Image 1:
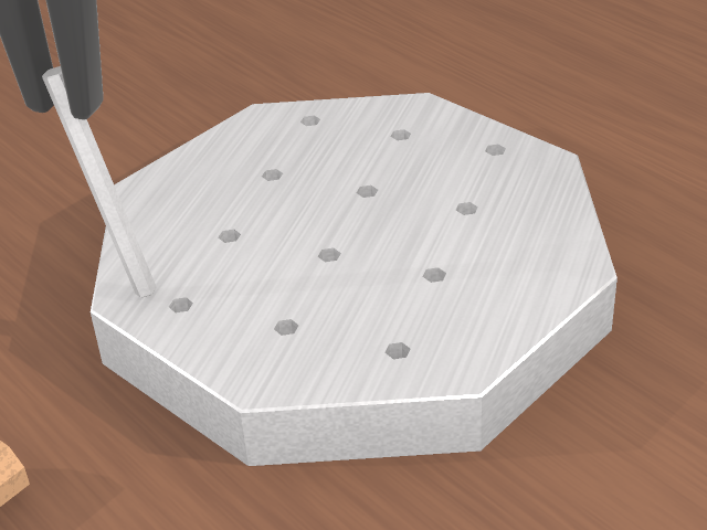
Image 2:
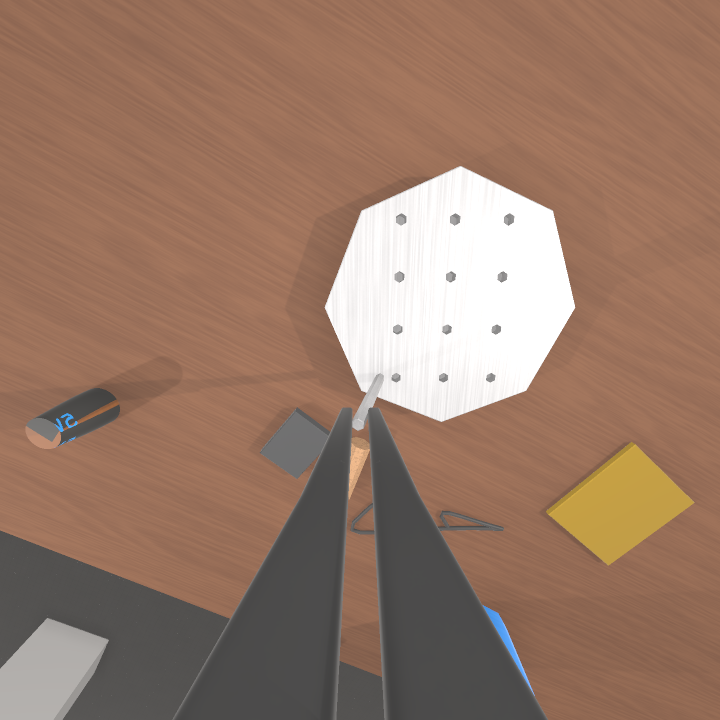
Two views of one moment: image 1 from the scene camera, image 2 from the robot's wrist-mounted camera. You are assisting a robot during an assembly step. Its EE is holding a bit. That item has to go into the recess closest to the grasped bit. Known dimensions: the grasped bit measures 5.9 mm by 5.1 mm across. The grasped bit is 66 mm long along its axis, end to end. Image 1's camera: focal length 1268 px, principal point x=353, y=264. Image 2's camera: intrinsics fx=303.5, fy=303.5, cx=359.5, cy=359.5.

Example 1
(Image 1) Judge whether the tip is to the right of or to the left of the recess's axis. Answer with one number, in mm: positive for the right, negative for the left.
-8.2
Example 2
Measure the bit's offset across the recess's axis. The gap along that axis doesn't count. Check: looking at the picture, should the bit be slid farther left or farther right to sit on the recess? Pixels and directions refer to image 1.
Farther right
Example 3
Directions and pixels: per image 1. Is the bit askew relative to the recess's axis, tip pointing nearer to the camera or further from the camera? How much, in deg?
nearer, 7 degrees
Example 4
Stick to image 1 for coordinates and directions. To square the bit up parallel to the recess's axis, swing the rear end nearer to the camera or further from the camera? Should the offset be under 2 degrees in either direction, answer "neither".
nearer
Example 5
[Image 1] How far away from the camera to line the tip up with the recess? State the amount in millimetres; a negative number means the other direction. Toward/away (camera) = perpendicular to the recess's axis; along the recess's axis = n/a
-6.3
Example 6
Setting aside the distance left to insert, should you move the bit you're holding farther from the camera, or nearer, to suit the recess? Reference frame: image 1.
Nearer
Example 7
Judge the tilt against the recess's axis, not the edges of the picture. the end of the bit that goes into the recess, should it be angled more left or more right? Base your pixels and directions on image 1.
left
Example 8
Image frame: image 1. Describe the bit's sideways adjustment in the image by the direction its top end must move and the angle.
Right, 10°
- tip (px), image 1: x=146, y=291
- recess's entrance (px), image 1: x=180, y=305
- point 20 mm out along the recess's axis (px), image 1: x=170, y=245
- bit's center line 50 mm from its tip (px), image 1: x=78, y=130
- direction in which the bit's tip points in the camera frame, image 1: [0.24, 0.80, 0.55]
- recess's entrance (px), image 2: x=396, y=377
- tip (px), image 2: x=380, y=377
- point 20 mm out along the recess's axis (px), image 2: x=400, y=388
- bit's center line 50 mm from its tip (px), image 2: x=365, y=409
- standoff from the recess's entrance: 1.5 mm
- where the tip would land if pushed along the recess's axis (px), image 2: x=380, y=376
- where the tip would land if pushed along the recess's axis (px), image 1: x=147, y=296
